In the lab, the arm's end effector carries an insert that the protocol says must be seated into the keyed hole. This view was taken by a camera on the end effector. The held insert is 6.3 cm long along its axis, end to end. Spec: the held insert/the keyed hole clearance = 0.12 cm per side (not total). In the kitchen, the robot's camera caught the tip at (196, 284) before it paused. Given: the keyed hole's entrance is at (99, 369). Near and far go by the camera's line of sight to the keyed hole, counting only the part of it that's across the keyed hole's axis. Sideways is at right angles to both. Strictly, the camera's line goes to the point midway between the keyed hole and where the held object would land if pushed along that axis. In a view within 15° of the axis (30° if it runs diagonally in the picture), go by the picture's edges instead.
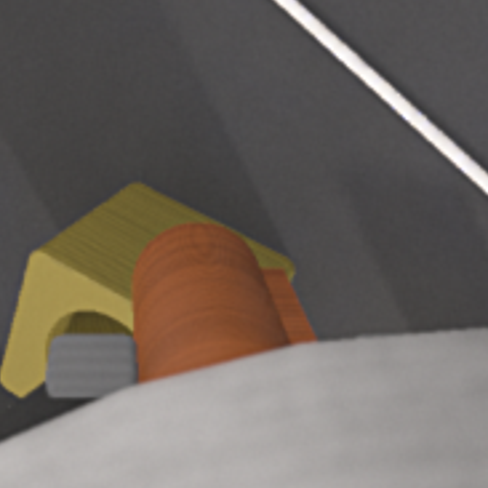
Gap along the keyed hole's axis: 5.7 mm
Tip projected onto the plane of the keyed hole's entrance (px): (214, 267)

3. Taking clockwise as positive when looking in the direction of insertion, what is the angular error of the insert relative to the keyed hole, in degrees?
-18°

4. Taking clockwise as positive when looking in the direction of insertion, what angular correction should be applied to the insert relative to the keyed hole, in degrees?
18°

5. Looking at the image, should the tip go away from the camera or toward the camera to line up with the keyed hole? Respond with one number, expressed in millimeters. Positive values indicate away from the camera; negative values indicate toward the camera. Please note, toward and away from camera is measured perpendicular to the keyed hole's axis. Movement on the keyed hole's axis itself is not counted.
+27.4

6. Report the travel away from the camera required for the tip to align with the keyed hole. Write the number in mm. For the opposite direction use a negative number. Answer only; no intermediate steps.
+27.4

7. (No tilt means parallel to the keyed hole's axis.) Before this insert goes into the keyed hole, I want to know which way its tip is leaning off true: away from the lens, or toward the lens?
Away from the lens

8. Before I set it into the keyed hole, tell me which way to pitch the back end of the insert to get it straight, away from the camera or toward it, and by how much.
Away from the camera by 25°
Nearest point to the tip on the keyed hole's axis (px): (80, 388)

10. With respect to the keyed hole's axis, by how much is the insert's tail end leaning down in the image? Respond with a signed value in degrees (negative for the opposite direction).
+17

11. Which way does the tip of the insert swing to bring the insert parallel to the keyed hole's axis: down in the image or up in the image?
Down
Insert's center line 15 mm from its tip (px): (206, 329)
